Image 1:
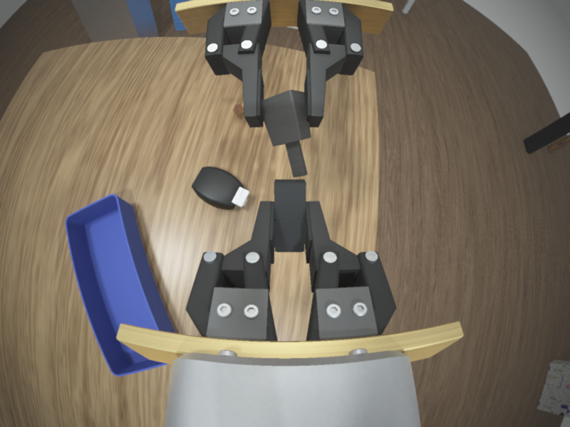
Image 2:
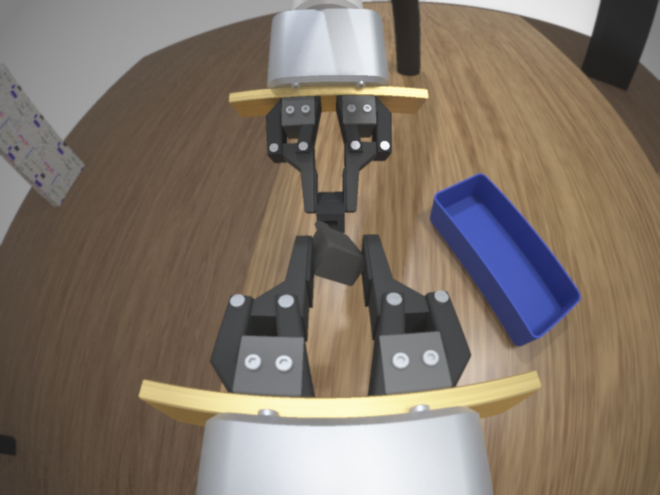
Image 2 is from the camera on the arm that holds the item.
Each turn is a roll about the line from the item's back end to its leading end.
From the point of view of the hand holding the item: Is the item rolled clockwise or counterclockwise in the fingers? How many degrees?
30.6 deg clockwise
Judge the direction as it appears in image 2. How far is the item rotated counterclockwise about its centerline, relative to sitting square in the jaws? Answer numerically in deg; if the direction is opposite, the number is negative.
-30.6
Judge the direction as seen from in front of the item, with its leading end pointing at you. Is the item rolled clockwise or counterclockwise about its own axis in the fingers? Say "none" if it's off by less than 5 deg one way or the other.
Counterclockwise
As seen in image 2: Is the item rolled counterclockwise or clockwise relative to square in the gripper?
Clockwise
